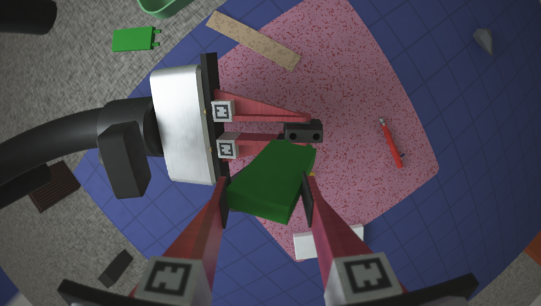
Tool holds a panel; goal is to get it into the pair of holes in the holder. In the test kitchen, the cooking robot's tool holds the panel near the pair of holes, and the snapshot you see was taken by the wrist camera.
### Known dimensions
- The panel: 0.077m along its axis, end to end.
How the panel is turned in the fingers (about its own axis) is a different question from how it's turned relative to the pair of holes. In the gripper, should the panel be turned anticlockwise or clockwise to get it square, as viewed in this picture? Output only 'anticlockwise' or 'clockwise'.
anticlockwise
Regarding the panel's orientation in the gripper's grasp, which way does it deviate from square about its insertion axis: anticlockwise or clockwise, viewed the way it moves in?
Clockwise
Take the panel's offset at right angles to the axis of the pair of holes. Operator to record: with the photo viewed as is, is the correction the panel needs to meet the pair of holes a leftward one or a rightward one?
Rightward
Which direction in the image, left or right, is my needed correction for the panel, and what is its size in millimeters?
Right, 6 mm
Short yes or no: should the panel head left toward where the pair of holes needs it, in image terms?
No
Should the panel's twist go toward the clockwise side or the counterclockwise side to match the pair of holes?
counterclockwise
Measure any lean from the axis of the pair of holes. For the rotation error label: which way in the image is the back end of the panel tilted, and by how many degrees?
Left, 17.6°
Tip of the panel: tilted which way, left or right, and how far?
17.6° to the right
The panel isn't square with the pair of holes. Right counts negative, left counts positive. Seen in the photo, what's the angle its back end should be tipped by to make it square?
-17.6°
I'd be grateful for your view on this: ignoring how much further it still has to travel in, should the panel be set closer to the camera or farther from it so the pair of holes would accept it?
closer
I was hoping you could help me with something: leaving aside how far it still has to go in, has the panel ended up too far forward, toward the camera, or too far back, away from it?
back
